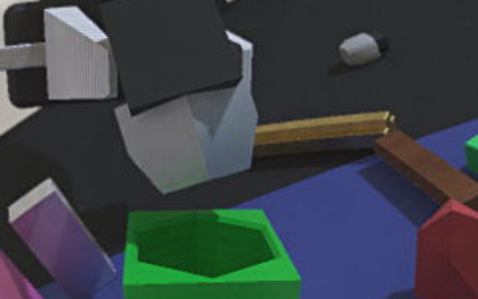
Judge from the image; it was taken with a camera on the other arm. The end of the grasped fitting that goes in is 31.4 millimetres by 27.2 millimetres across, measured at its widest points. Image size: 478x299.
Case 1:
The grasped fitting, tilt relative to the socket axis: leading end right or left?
Right

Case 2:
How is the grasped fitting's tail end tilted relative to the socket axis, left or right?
Left

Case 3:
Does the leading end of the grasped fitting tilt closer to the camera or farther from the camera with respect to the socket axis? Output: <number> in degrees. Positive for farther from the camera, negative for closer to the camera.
-18

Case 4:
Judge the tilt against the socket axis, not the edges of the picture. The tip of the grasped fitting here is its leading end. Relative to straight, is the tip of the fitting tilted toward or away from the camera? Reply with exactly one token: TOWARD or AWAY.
TOWARD

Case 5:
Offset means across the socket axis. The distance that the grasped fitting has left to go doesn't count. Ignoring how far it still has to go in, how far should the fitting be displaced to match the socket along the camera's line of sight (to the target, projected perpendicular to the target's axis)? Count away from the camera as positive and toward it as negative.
-7.6 mm

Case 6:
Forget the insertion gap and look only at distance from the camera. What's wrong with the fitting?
Too far from the camera.

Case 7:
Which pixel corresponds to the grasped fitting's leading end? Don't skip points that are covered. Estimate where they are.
[204, 181]

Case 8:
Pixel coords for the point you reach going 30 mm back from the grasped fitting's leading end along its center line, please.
[163, 52]

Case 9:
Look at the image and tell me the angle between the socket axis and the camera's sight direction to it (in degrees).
66°

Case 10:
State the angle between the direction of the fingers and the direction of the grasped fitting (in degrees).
68°

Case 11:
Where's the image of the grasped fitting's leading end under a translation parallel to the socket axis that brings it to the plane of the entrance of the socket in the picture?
[203, 227]
